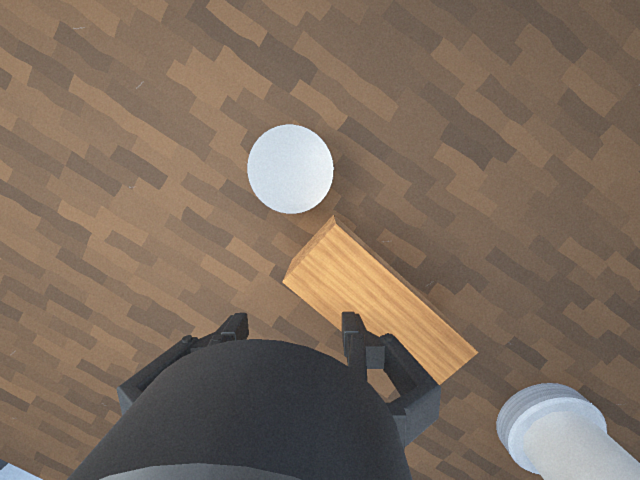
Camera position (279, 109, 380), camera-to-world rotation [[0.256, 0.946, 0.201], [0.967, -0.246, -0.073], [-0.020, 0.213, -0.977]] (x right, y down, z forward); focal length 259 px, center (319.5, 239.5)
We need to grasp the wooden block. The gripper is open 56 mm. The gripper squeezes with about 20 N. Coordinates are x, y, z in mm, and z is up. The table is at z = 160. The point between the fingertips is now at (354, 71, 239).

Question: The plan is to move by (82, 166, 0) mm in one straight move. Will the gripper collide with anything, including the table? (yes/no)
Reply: no

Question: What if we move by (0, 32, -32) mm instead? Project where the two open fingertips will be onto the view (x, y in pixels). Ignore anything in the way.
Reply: (303, 290) and (382, 289)

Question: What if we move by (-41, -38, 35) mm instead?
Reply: (116, 304) and (240, 302)
